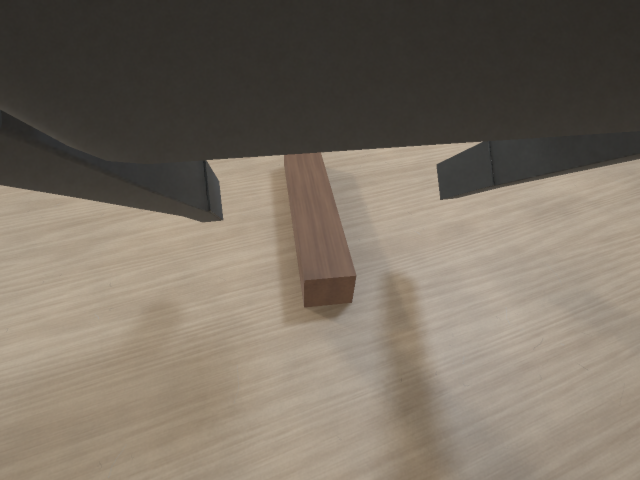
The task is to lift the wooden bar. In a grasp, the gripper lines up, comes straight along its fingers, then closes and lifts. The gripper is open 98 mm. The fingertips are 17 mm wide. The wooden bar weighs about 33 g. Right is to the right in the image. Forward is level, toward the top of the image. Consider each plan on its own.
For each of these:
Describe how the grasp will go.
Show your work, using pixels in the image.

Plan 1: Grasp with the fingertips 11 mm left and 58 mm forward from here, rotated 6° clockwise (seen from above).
Open fingertips: (222, 130) and (397, 128)
Their height above the table: 44 mm
Way in: clear.
Between the pads: nothing. They close 26 mm to the side of it.
Answer: The fingers miss it, and close on air.

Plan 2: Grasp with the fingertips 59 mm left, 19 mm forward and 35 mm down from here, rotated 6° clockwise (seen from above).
Open fingertips: (126, 222) and (310, 216)
Their height above the table: 10 mm
Way in: a finger hits the wooden bar at (331, 229).
Answer: A finger hits the wooden bar on the way in.
